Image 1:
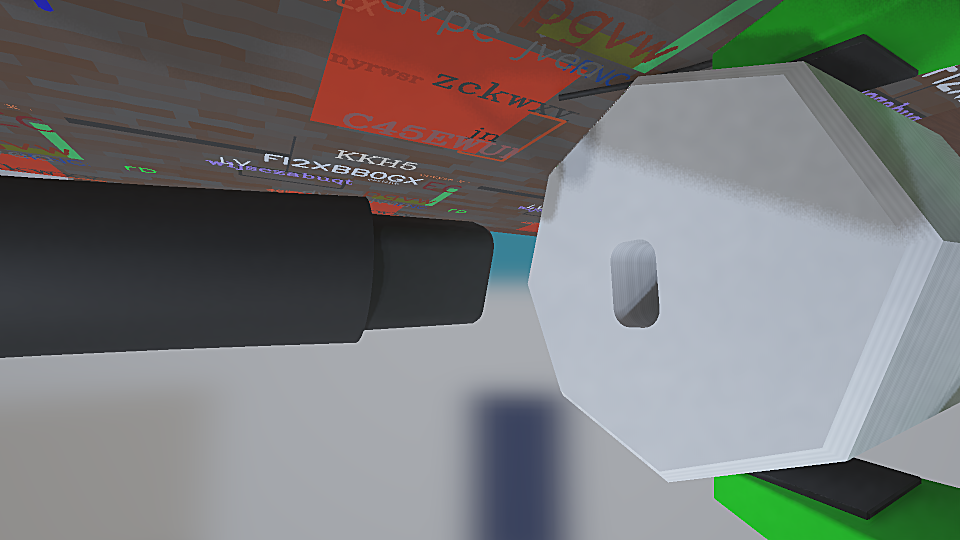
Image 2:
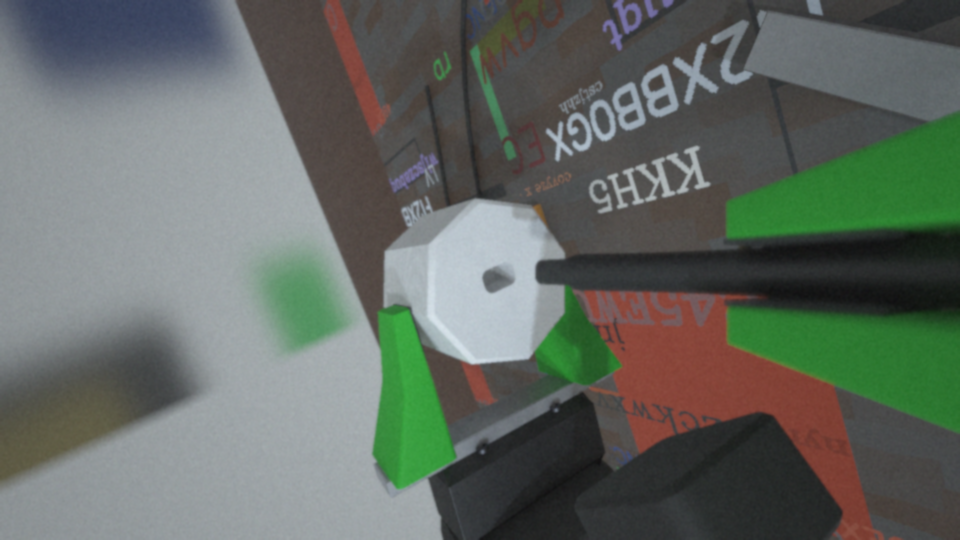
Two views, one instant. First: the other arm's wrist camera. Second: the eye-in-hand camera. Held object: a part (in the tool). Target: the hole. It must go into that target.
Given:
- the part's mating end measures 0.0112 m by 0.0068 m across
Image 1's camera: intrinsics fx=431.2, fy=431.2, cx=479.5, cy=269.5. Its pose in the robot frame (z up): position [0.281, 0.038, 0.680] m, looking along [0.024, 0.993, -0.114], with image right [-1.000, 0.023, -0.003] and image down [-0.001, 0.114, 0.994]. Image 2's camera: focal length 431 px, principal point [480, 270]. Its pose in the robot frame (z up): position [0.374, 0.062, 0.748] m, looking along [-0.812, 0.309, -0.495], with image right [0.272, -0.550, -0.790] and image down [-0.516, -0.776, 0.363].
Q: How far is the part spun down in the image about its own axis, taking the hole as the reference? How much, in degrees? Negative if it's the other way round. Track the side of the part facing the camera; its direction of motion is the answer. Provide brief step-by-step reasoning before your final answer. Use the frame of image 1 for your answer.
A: Across its tip, its midline runs from [467, 315] to [481, 226]
Matched to the hole, that would run from [476, 319] to [472, 226]
So it's rolled about 23° down in the image
Final answer: 23
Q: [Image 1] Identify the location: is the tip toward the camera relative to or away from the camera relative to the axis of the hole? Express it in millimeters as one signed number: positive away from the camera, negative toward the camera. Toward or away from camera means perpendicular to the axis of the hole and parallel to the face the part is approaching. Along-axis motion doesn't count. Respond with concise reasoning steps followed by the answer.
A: Image 1: tip at [474, 272], hole at [633, 283]
Image 2: tip at [550, 272], hole at [499, 277]
Let g be the gap along the axis, d the offset away from image 1's camera, and s the offset downward in image 1
s ≈ -1.5 mm
In image 1 it looks 17.1 mm out along the axis: 0.64 g + 0.77 d + 0.01 s = 17.1
In image 2 it looks -1.6 mm across the axis (down is positive): -0.95 d + 0.31 s = -1.6
Solving: g = 25.3 mm, d = 1.2 mm
Final answer: 1.2
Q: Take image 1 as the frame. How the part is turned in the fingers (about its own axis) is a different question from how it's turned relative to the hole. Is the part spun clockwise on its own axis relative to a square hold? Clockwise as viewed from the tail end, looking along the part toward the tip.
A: yes
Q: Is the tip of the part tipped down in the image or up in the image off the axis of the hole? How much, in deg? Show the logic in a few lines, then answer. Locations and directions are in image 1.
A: Tip at [474, 272]
30 mm back along its center line: [143, 270]
If it were straight, that would be at [143, 270]
The difference has a component of 0.0 px down in the image
At about 12.75 px/mm, that's 0.0 / 12.75 = 0.0 mm
Its tail end leans asin(0.0 / 30) = 0° that way
Final answer: 0 degrees
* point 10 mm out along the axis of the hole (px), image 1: [581, 284]
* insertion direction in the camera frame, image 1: [0.86, 0.01, 0.51]
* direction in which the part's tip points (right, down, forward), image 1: [0.86, 0.01, 0.51]
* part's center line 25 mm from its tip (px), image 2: [620, 272]
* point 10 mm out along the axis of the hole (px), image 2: [516, 277]
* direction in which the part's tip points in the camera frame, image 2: [-0.48, 0.01, 0.88]
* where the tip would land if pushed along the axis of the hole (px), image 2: [502, 272]
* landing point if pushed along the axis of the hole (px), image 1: [626, 273]
